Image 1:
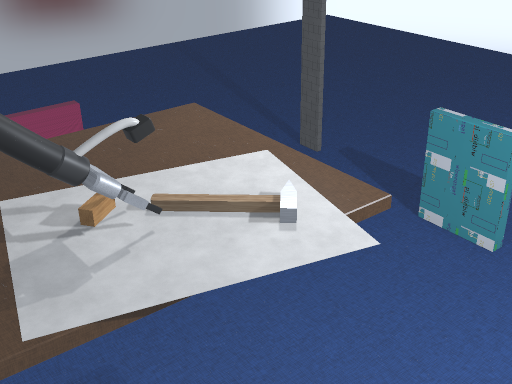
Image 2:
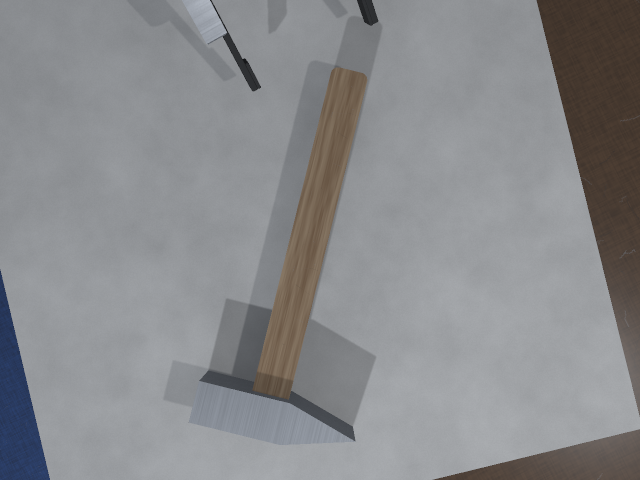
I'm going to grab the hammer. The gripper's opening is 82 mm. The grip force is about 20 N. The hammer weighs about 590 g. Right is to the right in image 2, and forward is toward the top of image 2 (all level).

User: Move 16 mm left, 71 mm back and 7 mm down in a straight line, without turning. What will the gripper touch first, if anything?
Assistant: The hammer
